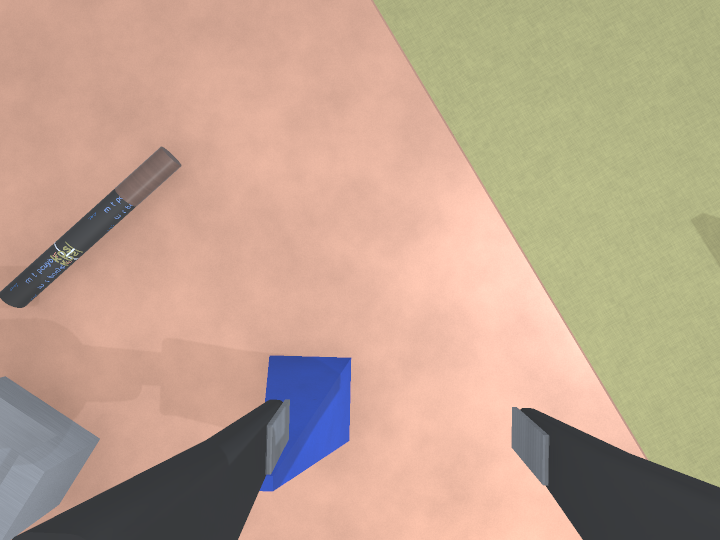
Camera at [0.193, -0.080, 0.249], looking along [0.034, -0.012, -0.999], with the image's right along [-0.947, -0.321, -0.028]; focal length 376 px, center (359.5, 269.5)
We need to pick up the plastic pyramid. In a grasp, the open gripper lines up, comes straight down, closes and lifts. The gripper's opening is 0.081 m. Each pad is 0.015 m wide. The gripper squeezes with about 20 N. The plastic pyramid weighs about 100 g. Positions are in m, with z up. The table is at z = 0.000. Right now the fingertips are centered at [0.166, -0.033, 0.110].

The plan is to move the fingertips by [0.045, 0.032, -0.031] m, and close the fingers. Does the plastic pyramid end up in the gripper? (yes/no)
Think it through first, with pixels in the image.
Open fingertips: [188, 429] and [367, 435]
Their height above the table: 0.079 m
Way in: clear.
The fingers overlap it by 0.025 m from their tips.
Width at the pads: 0.017 m
Once gripped, the pads press on it about 15° from head-on.
Weight: about 100 g
Center of mass: [301, 413], 0.005 m horizontally from the middle of where it's gripped
The pads can hold that.
Answer: yes

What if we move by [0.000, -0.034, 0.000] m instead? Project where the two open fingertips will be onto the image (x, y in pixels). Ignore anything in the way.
[319, 332] and [540, 338]

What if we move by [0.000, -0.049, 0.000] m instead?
[332, 292] and [554, 298]
